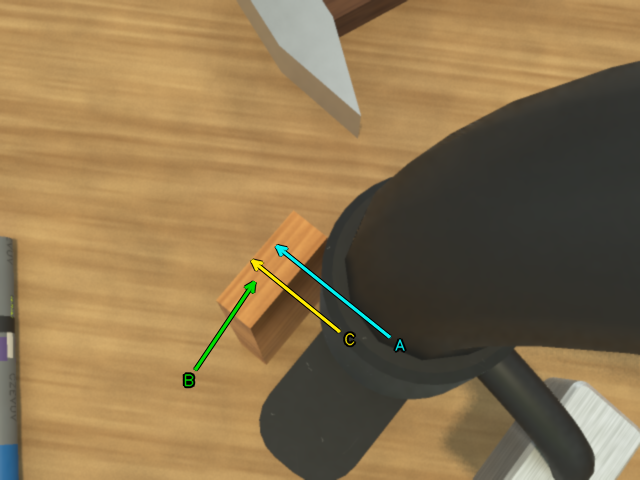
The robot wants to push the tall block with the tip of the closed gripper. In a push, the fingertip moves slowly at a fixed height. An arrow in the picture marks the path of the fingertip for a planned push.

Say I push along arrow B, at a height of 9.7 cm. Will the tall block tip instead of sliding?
Yes.
